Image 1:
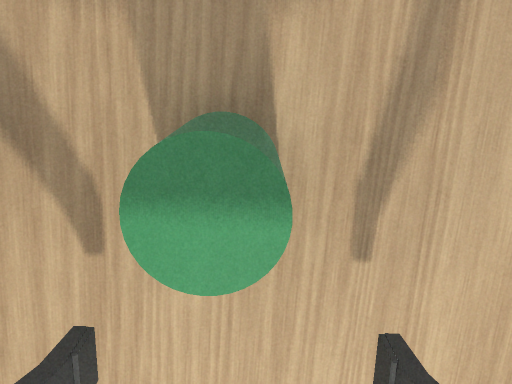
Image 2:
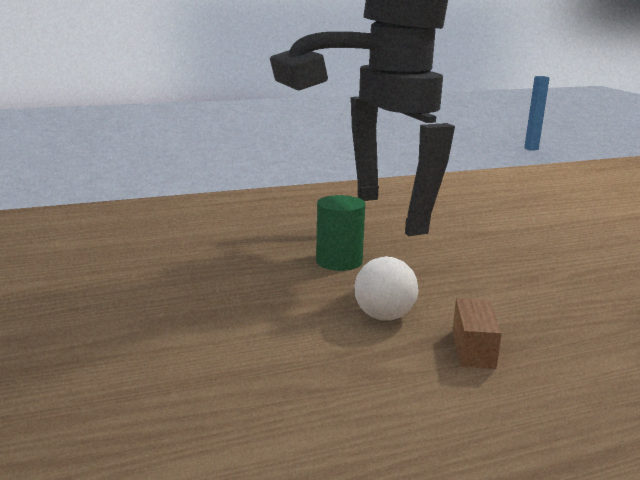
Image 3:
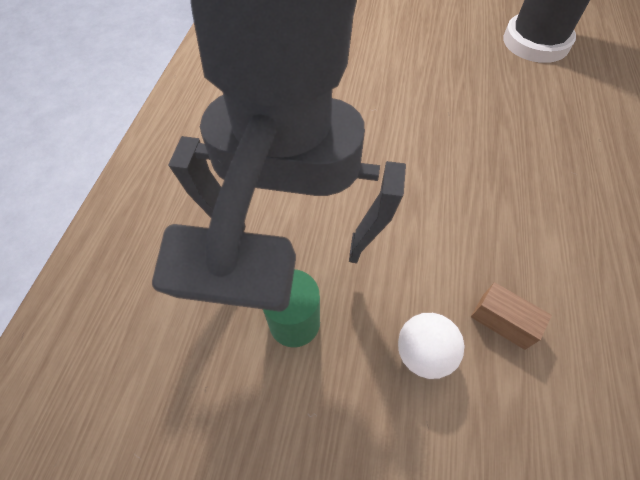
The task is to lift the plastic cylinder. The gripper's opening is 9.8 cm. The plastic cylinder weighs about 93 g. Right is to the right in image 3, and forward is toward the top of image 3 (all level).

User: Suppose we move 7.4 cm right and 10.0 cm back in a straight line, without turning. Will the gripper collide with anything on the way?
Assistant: Yes
